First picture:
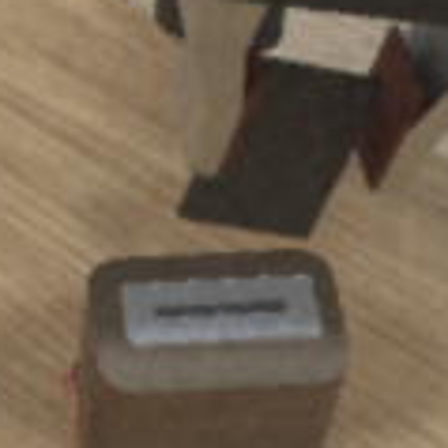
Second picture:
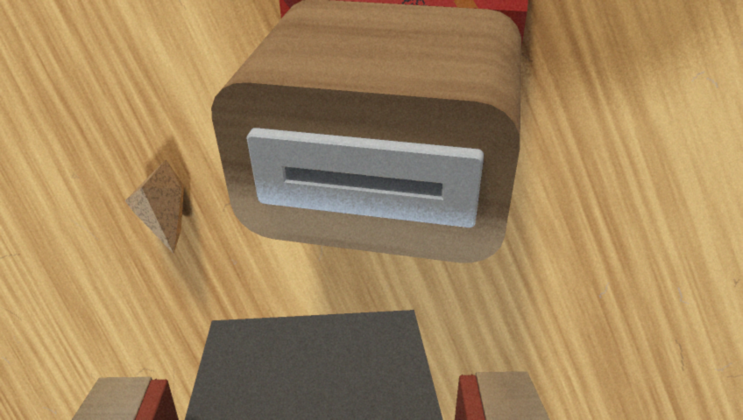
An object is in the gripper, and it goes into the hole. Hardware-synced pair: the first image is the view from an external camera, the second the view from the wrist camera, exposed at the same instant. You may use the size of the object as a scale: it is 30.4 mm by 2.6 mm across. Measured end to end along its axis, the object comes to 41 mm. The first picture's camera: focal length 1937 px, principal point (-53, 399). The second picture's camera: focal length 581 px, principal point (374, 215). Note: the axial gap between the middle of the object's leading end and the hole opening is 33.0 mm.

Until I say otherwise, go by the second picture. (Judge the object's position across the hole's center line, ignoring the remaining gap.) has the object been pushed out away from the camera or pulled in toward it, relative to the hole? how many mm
pushed out away from the camera, 2.2 mm

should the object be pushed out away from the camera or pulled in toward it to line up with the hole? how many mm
pulled in toward the camera, 2.2 mm

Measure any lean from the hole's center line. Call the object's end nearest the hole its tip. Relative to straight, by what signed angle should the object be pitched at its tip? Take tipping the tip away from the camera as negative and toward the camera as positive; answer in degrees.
+19°

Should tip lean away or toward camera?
toward

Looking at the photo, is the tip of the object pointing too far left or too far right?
It's pointing too far left.

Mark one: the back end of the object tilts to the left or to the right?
right
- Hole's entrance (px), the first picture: (221, 308)
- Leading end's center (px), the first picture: (242, 226)
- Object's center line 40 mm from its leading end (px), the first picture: (315, 71)
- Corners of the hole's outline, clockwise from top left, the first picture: (154, 306), (286, 299), (288, 310), (155, 317)
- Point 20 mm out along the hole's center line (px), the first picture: (233, 255)
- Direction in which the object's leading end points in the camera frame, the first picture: [-0.27, 0.73, 0.63]
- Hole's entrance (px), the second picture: (361, 182)
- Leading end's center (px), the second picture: (314, 321)
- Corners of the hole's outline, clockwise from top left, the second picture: (283, 167), (442, 184), (441, 197), (285, 180)
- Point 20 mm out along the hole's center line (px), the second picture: (336, 253)
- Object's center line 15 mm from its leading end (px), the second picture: (314, 390)
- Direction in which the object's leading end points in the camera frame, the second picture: [-0.09, -0.43, 0.90]
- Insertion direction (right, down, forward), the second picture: [0.20, -0.63, 0.75]
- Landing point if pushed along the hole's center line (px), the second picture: (361, 191)
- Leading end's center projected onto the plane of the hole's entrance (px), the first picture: (222, 316)

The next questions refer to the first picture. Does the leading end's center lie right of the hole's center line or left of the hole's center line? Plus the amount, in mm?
Right, 0.6 mm

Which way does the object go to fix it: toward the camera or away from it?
Away from the camera, 2.2 mm.
